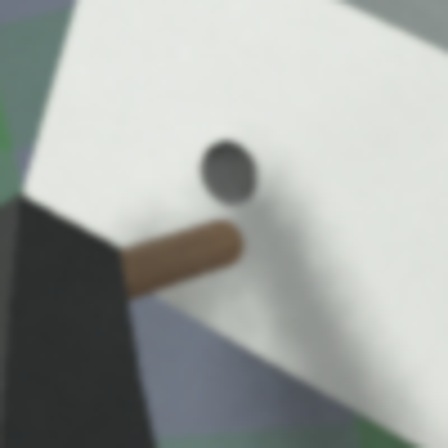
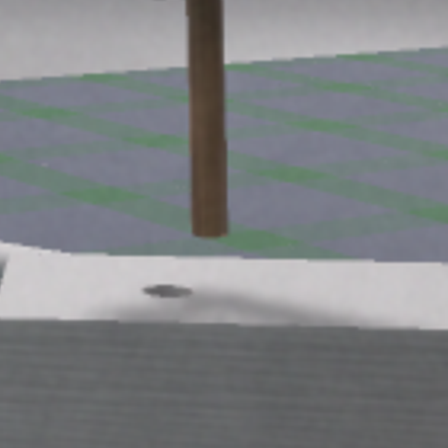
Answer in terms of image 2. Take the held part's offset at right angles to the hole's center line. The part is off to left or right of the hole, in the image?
Right

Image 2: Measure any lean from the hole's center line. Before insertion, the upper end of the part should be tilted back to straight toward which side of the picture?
Right

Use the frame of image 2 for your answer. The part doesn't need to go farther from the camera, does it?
Yes, it does.

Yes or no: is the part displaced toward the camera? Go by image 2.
Yes

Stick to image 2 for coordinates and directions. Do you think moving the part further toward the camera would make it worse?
Yes

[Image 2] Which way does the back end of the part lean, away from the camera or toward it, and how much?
Away from the camera, 3 degrees.
